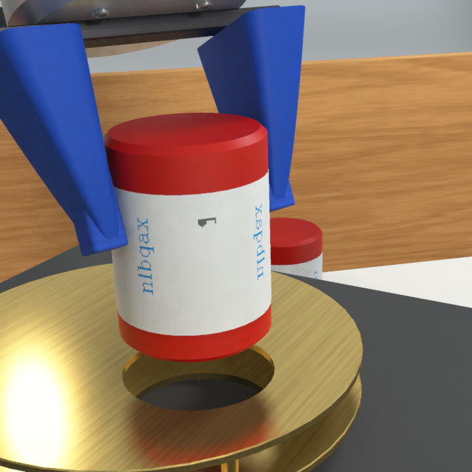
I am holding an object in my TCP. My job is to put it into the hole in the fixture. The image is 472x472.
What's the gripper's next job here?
It's lined up and straight, so guide it straight in.
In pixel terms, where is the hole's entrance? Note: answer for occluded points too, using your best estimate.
(198, 369)
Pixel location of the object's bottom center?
(196, 328)
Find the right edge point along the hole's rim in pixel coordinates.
(274, 364)
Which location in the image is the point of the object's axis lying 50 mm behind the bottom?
(187, 177)
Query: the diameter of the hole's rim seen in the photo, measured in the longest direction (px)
152 px
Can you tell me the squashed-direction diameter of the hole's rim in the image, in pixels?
75 px
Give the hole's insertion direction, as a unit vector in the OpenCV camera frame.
[0.03, 0.94, 0.34]
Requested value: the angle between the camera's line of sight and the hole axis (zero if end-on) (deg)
61°
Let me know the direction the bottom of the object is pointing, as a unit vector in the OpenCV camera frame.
[0.04, 0.94, 0.34]
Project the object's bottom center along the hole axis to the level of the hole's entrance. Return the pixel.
(198, 368)
